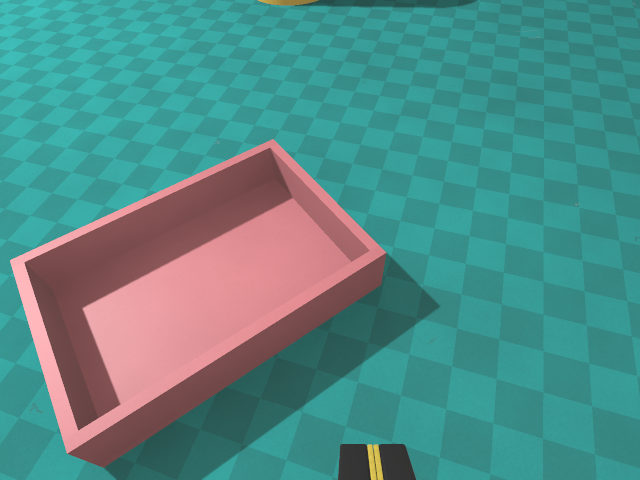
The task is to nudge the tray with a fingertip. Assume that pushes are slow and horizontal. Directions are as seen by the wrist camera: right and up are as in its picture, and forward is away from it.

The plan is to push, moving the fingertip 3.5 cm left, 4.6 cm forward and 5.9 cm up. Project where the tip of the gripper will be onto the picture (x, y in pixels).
(264, 253)

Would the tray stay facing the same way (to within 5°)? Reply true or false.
false
